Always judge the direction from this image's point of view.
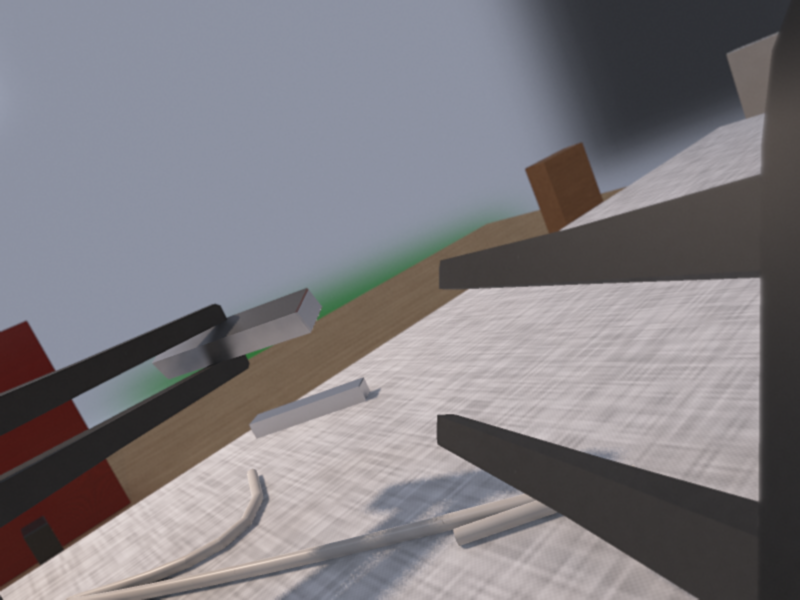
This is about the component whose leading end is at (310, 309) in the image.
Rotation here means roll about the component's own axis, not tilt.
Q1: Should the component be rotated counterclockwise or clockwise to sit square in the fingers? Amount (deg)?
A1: 21° clockwise
